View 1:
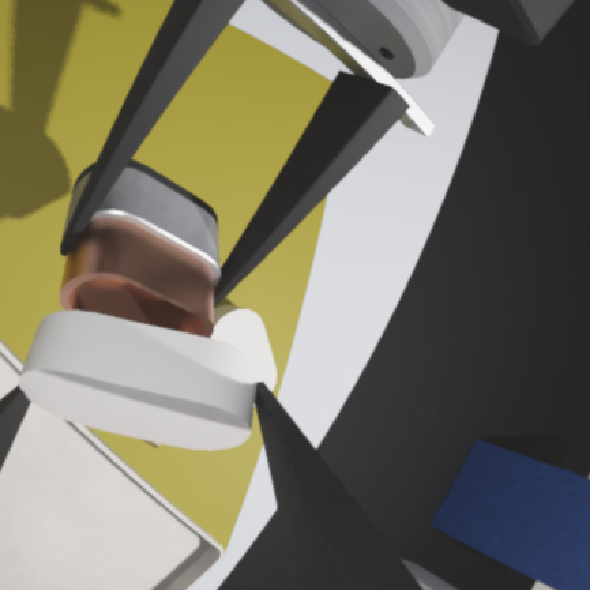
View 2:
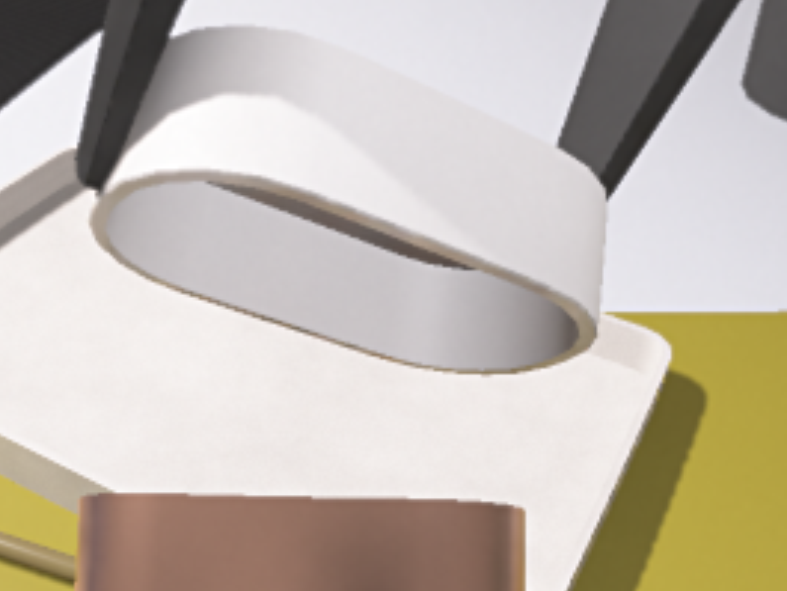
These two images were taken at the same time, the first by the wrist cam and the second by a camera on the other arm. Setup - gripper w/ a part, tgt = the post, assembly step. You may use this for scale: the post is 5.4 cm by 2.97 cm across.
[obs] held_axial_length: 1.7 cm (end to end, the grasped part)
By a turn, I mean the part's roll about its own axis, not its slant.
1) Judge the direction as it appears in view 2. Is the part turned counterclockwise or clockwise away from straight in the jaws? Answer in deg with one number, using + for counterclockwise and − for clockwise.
9
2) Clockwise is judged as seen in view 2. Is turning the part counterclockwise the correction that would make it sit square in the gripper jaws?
no
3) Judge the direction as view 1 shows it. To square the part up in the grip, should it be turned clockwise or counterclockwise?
counterclockwise
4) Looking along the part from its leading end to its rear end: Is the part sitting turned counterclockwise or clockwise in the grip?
counterclockwise
